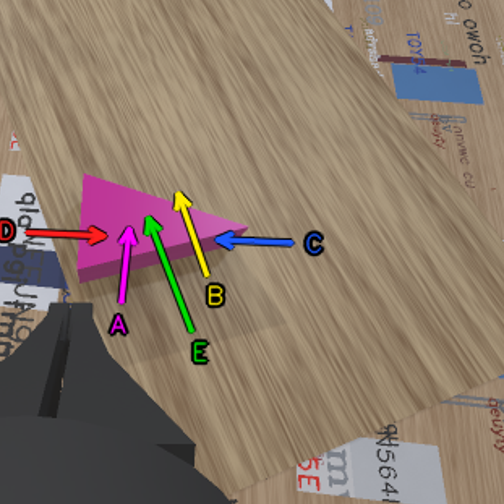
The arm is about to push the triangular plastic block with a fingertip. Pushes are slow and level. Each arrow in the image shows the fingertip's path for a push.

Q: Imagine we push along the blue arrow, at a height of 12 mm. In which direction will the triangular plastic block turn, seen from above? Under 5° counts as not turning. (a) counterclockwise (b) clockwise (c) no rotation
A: c

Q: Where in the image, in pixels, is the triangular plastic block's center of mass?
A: (134, 231)

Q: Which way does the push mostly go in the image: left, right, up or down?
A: left
